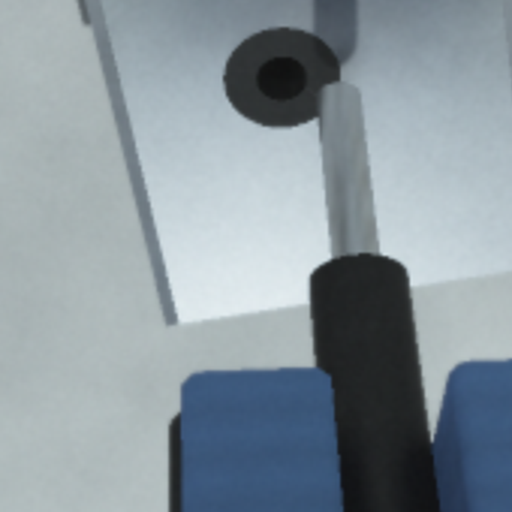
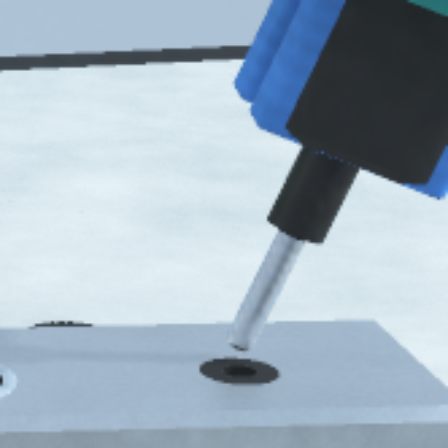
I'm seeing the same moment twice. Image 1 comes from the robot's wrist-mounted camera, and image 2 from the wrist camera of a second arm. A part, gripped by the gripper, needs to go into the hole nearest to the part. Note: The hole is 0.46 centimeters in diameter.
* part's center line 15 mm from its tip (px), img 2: (284, 250)
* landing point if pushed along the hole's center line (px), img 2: (236, 359)
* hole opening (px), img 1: (282, 78)
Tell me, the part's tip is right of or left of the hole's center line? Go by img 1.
right
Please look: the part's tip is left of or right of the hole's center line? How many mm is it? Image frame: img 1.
4.8 mm right
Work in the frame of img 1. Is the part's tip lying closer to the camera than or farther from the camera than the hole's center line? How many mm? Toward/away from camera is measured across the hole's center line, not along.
0.7 mm farther
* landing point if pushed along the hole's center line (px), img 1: (335, 78)
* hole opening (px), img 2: (239, 371)
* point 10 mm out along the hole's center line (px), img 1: (288, 145)
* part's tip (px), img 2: (237, 346)
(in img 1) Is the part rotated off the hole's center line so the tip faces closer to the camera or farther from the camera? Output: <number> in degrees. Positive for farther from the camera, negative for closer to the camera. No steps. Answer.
-21.2
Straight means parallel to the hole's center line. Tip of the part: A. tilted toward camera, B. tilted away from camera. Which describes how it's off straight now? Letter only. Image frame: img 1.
A
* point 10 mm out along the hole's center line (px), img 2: (244, 301)
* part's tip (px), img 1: (337, 90)
